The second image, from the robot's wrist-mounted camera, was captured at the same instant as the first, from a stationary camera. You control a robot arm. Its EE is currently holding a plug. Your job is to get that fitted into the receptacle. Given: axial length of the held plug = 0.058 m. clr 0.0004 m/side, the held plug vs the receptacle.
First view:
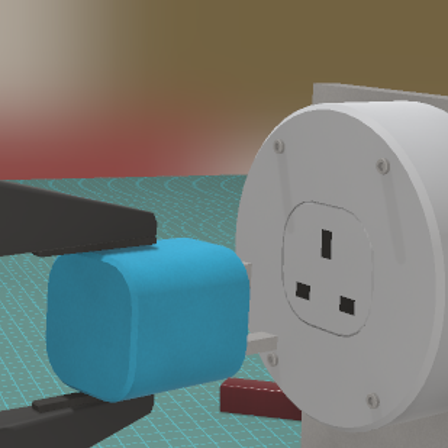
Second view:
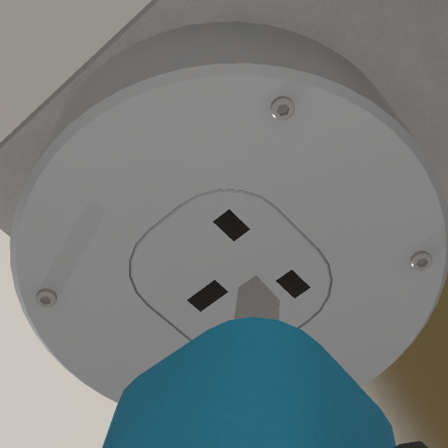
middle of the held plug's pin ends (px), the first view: x=246, y=300
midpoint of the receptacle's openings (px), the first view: x=325, y=268
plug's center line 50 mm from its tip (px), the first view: x=110, y=321
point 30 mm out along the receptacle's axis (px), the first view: x=246, y=278
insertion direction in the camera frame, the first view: [0.79, -0.07, 0.61]
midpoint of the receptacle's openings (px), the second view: x=231, y=278
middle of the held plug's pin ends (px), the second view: x=257, y=359
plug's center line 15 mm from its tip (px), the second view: x=253, y=421
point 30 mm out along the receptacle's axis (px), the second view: x=239, y=377
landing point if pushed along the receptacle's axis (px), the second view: x=245, y=258
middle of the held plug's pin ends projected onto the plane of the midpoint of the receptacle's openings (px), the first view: x=329, y=288
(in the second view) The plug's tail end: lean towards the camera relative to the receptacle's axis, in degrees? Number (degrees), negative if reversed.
6
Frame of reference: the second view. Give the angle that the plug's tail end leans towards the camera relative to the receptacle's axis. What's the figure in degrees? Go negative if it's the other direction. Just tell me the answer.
6
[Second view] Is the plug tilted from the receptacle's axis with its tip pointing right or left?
right
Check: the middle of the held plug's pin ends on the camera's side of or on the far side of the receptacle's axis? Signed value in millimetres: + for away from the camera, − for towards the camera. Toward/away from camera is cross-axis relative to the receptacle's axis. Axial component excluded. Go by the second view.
-5.3
